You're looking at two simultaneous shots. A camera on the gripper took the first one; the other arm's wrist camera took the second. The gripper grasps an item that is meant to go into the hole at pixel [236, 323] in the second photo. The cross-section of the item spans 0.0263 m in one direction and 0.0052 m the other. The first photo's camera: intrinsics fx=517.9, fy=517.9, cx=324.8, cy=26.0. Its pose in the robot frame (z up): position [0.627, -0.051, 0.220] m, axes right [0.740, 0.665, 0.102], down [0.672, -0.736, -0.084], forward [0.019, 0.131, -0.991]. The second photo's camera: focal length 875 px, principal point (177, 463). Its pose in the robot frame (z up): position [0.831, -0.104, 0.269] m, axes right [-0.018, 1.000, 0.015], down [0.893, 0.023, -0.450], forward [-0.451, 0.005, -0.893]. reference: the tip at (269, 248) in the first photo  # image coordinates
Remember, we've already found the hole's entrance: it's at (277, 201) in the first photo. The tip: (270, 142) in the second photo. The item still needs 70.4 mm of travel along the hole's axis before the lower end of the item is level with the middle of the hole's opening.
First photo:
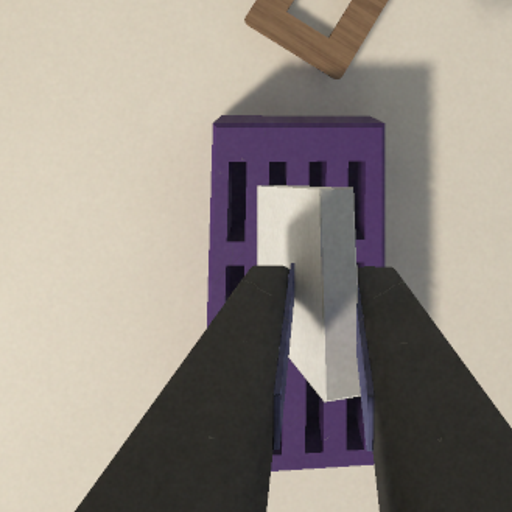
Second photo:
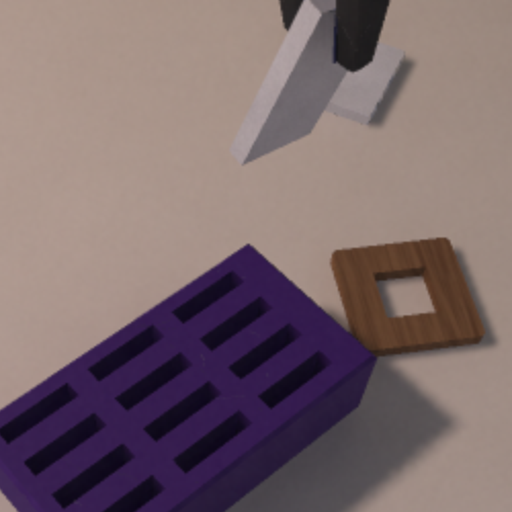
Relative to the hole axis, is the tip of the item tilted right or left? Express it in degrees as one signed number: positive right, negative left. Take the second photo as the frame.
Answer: -17
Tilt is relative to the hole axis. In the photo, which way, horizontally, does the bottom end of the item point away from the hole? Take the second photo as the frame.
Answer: Left
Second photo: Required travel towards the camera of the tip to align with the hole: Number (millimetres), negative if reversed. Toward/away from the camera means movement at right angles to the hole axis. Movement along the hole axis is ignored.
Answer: 7.1
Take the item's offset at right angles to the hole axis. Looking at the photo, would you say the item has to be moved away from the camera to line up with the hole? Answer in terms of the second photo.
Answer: No
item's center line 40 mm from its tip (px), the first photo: (327, 281)
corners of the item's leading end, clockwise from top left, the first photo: (257, 186), (280, 185), (281, 314), (256, 317)
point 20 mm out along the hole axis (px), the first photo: (278, 217)
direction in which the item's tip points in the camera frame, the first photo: [-0.31, 0.27, 0.91]
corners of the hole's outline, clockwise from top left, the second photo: (198, 339), (260, 296), (273, 307), (211, 351)
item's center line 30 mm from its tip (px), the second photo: (321, 50)
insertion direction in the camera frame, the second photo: [-0.02, 0.45, 0.89]
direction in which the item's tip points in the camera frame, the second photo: [-0.30, 0.40, 0.87]
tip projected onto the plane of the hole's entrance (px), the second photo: (247, 307)
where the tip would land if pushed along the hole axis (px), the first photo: (270, 180)
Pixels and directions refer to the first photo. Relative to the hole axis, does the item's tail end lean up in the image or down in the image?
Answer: up
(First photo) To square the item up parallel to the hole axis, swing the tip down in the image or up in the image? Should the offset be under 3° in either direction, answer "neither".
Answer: up
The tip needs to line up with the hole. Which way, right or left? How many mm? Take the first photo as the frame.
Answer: right, 2.6 mm
